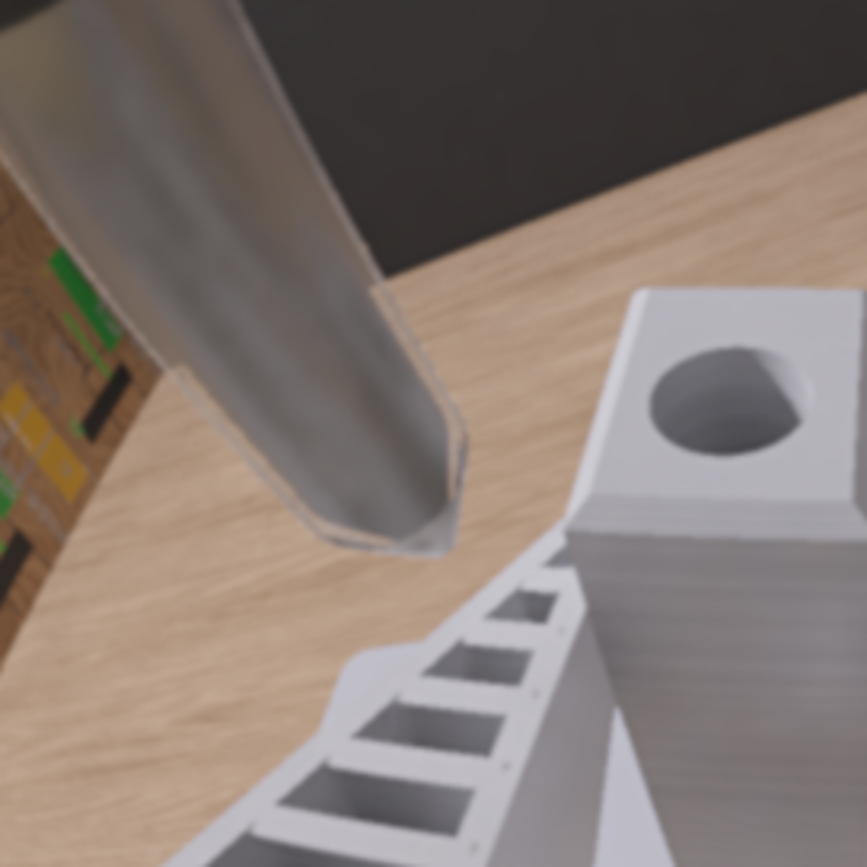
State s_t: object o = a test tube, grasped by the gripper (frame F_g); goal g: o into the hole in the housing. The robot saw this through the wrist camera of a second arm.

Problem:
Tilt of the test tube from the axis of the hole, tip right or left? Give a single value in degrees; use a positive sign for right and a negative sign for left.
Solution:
7
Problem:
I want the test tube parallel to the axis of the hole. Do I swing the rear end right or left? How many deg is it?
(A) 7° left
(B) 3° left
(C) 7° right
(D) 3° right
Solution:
C
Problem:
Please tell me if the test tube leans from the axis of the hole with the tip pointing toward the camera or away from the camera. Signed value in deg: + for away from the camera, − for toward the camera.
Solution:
15
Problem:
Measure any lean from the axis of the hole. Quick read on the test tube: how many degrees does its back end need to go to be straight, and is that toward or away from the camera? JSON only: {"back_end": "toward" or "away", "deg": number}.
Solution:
{"back_end": "away", "deg": 15}
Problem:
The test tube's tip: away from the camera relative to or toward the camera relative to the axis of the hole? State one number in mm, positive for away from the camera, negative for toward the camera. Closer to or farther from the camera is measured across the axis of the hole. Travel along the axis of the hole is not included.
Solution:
-8.4
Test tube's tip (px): (437, 537)
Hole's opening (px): (730, 398)
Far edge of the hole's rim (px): (710, 349)
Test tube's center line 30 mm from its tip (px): (178, 176)
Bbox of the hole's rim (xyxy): [648, 346, 812, 456]
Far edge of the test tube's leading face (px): (433, 519)
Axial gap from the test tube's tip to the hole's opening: 2.1 mm
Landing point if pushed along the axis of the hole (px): (446, 561)
